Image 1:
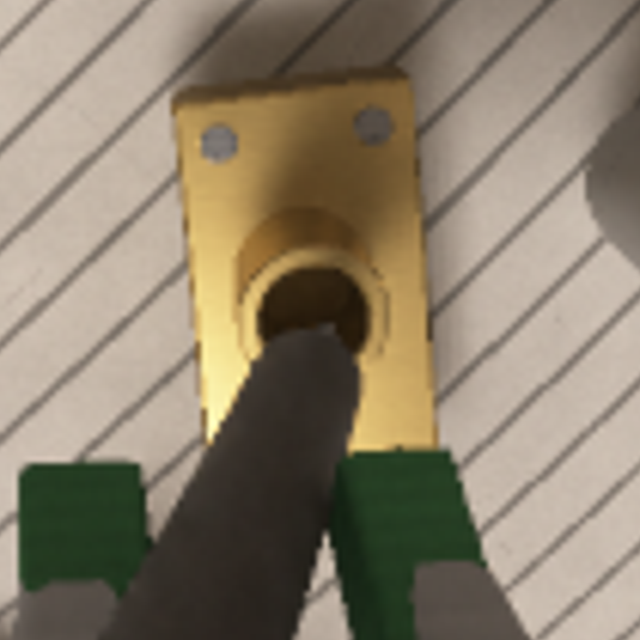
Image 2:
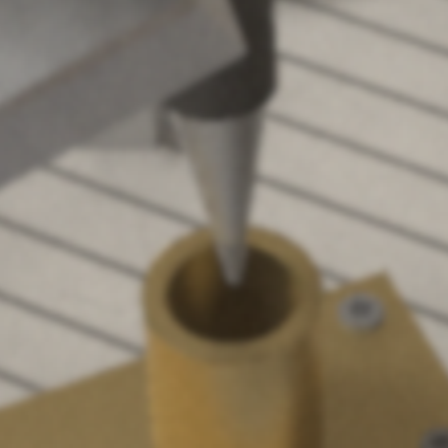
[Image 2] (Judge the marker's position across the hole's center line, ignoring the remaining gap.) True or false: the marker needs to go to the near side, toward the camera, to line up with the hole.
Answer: False
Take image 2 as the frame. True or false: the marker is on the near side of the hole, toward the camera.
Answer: True
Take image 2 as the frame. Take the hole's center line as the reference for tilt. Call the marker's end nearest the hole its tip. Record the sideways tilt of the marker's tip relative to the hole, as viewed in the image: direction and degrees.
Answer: Right, 2°
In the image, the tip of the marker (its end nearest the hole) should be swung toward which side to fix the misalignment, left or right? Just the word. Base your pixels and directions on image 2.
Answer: left
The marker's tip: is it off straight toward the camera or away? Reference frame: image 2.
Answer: Toward, by 9°.
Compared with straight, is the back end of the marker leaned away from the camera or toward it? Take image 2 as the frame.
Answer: Away from the camera
